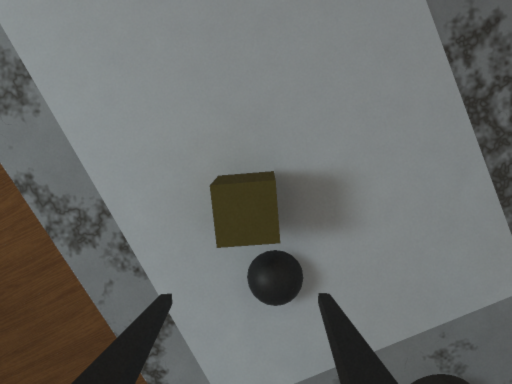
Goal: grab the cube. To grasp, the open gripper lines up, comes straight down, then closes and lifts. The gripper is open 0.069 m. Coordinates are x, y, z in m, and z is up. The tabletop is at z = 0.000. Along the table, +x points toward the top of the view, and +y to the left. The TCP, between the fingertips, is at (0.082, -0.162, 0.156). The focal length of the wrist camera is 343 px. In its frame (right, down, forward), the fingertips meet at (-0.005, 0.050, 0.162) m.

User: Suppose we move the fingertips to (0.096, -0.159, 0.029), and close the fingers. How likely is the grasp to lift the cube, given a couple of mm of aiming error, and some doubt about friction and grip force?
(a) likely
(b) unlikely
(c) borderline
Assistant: a
